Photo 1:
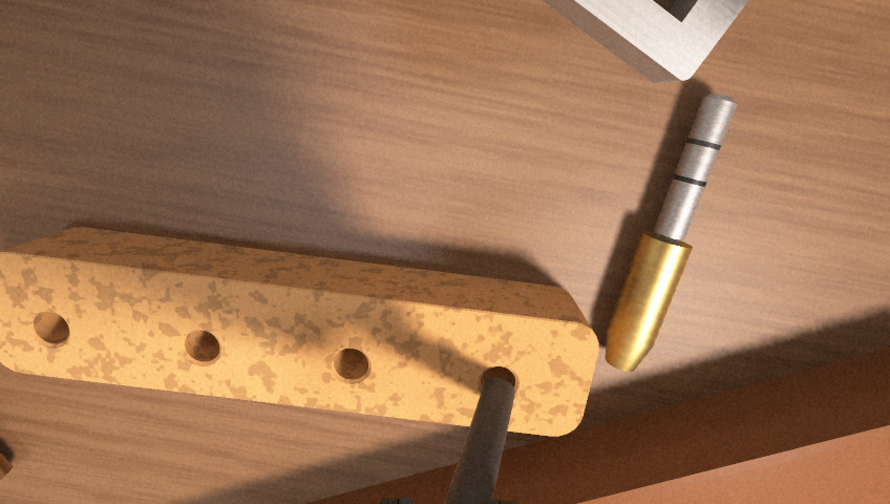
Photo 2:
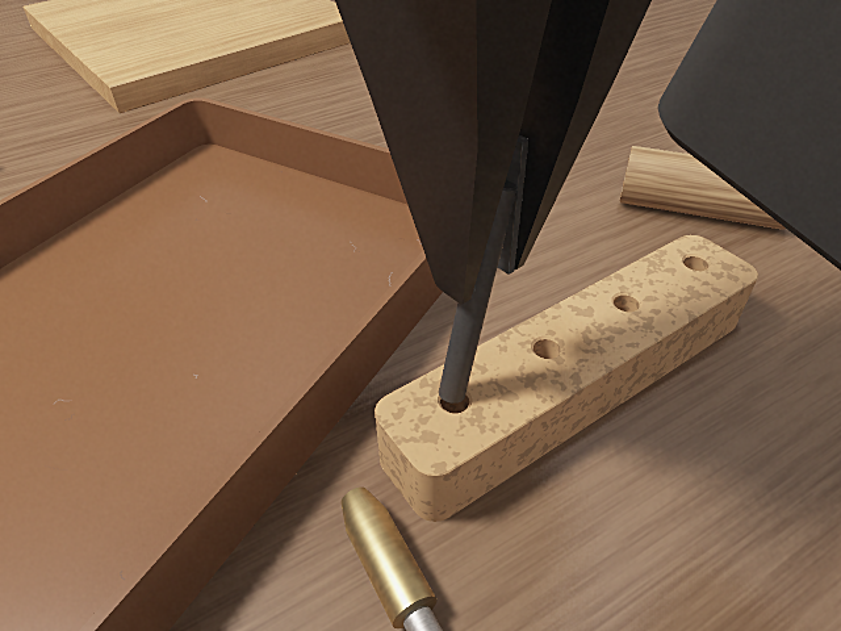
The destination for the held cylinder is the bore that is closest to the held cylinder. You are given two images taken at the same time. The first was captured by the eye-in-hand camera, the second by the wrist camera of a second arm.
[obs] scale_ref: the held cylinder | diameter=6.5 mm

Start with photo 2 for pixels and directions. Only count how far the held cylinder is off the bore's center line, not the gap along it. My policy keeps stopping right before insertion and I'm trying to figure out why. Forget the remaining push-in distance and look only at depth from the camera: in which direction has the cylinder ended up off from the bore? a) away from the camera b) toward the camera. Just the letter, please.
a
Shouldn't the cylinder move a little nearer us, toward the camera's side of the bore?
Yes
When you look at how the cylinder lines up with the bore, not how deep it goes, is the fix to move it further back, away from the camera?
No
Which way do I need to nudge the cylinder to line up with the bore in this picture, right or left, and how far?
Right, 0.9 mm
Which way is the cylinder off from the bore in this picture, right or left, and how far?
Left, 0.9 mm
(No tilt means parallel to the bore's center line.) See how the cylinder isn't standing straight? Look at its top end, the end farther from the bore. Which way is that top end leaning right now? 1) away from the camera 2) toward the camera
1
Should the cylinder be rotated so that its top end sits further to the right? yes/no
no
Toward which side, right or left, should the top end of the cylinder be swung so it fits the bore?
left
